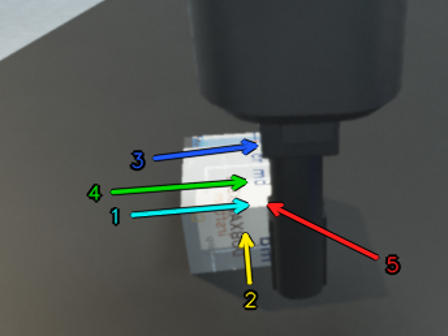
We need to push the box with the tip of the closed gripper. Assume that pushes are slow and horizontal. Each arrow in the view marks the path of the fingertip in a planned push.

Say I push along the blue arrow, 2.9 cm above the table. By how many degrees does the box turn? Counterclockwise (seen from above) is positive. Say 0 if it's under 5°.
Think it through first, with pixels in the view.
The push goes from (154, 158) to (254, 145).
In the view, it goes mostly right.
The center of mass is at (242, 197). Projected to the push's height, it's at (240, 181).
The push's line passes above the center of mass.
Pushing right, above the center of mass, turns it clockwise.
Answer: -47
